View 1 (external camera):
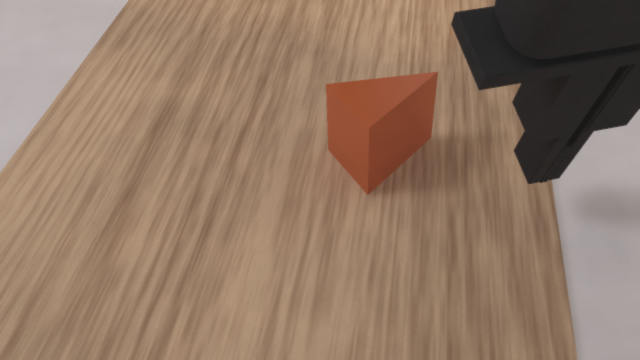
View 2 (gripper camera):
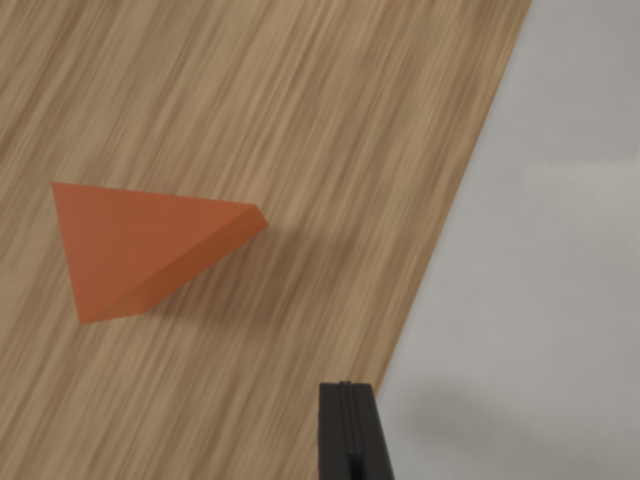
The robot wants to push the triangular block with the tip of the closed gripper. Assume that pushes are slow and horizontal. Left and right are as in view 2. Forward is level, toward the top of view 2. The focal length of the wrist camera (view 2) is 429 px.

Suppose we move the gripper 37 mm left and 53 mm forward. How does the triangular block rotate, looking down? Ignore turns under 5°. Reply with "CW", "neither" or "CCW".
CCW
